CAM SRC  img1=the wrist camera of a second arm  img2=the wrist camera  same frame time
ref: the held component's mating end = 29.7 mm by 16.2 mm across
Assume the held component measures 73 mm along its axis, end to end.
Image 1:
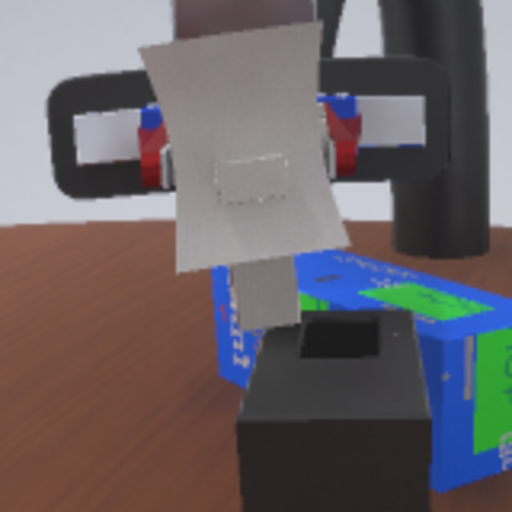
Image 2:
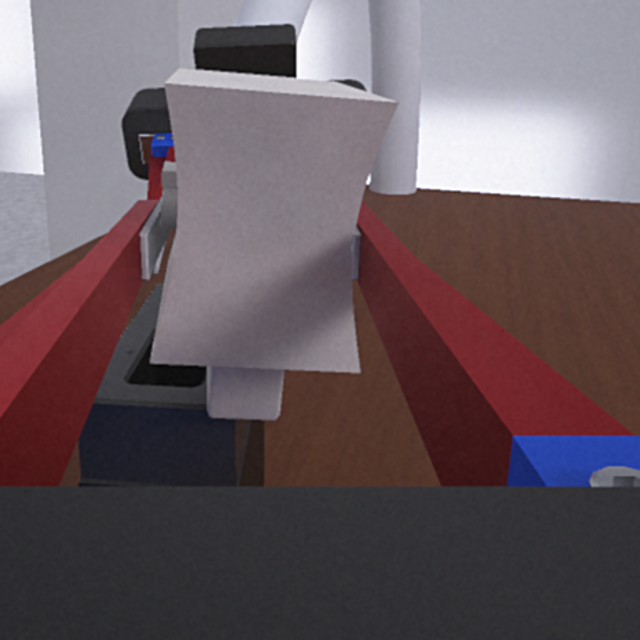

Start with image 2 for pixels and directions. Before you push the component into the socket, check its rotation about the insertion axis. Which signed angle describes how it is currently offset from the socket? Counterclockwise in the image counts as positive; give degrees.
+10°

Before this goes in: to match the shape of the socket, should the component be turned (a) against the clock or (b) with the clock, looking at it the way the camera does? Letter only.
b

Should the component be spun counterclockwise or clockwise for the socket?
Clockwise

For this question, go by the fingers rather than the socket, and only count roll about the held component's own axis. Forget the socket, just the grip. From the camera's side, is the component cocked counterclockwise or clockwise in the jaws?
counterclockwise

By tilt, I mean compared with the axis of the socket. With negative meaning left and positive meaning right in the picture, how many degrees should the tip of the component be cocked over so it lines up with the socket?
5°

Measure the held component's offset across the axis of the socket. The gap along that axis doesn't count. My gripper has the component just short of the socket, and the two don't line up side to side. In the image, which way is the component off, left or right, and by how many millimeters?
Right, 16.4 mm

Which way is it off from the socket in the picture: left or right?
Right

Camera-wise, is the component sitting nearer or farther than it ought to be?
nearer

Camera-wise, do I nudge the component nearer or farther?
farther

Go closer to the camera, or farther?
Farther.
